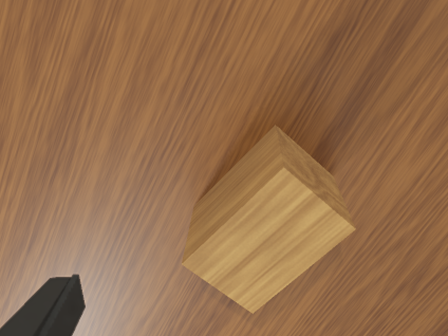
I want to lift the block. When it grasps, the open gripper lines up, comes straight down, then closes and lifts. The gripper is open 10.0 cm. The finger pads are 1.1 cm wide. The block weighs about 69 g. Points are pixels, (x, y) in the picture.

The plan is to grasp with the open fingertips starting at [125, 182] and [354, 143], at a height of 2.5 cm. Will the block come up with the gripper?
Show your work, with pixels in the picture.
Way in: clear.
The fingers overlap it by 2.2 cm from their tips.
They meet a corner or a slope.
That's too steep for friction to hold.
Answer: No
